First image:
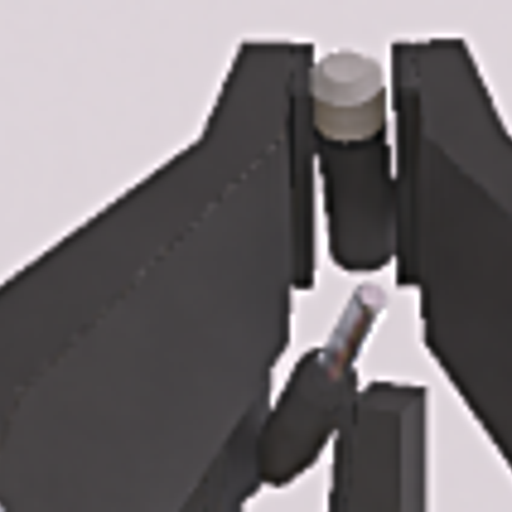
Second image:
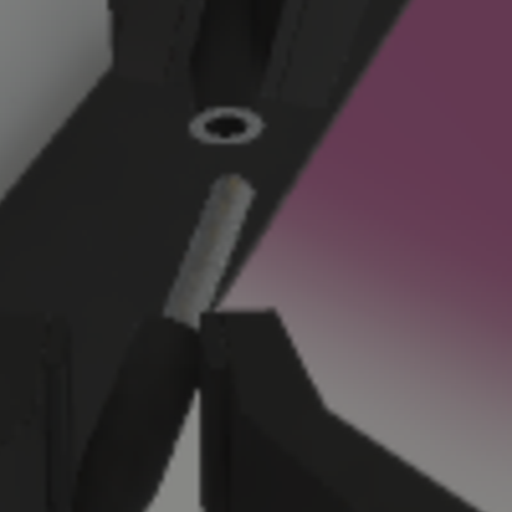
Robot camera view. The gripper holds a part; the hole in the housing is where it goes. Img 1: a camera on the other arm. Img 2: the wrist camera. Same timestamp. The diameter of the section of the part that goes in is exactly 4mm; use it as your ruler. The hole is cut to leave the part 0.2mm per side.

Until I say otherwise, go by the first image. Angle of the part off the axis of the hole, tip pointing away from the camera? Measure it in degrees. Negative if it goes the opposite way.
-5.3
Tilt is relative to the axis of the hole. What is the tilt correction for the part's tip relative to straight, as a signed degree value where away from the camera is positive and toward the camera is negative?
+5.3°
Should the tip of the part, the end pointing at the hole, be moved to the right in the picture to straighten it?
No
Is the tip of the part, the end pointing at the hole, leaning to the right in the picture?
Yes
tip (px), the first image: [372, 295]
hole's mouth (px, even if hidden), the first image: [363, 244]
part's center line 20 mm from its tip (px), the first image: [321, 386]
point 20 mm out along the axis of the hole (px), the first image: [374, 353]
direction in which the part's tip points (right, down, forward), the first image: [0.30, -0.67, -0.68]
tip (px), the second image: [236, 183]
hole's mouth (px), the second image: [226, 126]
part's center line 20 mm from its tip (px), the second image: [168, 353]
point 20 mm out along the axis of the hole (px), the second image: [231, 302]
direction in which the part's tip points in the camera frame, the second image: [0.35, -0.84, 0.42]
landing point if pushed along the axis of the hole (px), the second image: [234, 120]
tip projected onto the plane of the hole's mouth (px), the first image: [368, 253]
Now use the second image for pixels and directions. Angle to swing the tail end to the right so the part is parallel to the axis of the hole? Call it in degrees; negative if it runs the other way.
20.9
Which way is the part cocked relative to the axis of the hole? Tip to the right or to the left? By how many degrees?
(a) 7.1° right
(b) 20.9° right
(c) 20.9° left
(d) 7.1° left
b
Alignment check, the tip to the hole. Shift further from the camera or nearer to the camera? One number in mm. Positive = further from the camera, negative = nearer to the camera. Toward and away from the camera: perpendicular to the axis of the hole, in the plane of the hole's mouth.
1.1
